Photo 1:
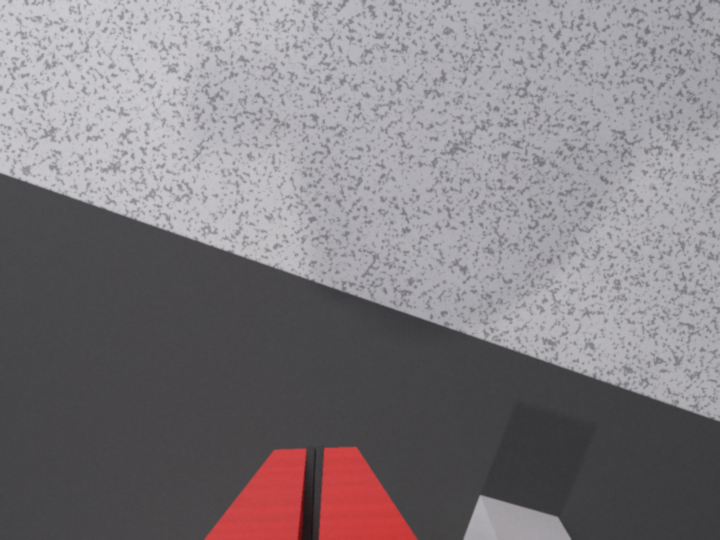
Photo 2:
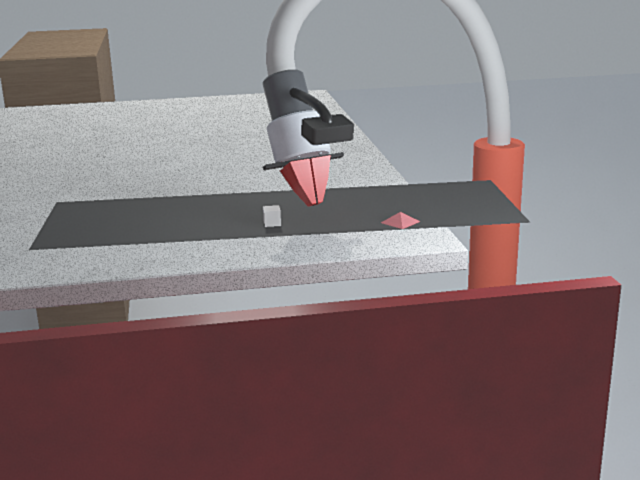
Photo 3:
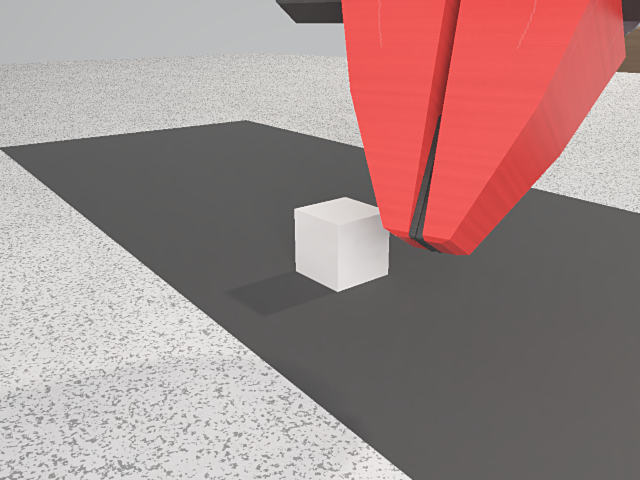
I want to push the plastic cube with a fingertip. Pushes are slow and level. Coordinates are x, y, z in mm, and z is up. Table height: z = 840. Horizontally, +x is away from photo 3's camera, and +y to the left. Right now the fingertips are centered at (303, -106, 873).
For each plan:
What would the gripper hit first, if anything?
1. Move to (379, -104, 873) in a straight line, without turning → Nothing
